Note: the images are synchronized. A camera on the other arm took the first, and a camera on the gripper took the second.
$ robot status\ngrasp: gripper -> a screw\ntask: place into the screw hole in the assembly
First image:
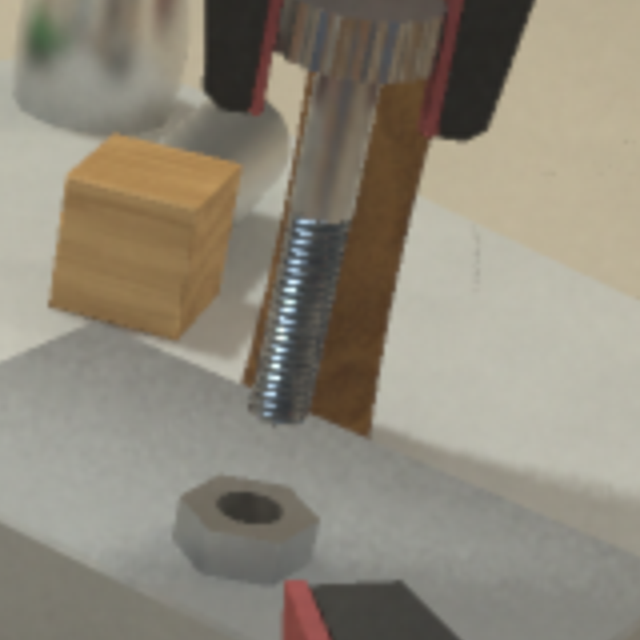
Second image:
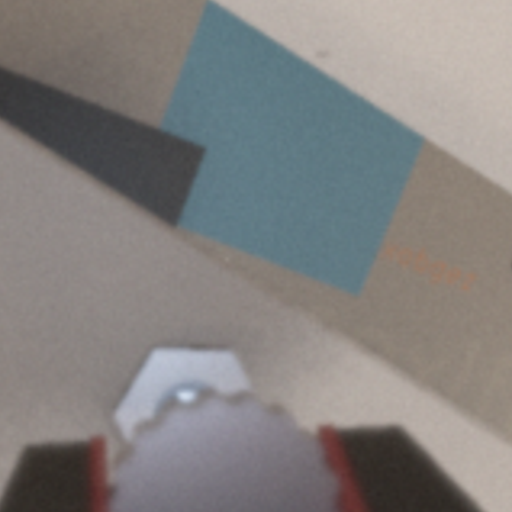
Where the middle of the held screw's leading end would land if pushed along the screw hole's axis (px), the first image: x=257, y=512
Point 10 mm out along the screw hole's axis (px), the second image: x=197, y=432
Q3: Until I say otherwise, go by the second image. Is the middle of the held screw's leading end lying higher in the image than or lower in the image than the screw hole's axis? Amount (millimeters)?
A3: Higher, 1 mm
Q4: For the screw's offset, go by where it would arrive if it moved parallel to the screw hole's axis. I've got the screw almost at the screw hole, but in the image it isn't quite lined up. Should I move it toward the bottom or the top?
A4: bottom
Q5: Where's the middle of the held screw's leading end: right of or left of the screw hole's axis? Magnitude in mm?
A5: Left, 1 mm
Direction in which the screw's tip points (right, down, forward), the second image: [0.02, -0.25, 0.97]
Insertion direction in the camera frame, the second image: [0.02, -0.25, 0.97]
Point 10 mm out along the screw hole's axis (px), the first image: x=268, y=417
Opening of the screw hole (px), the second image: x=190, y=417
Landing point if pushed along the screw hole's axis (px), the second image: x=181, y=410
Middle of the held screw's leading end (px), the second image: x=188, y=426
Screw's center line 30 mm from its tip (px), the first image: x=342, y=106
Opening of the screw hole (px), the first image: x=249, y=507
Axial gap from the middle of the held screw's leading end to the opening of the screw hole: 11 mm
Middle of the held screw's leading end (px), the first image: x=278, y=413
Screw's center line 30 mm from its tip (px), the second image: x=213, y=488
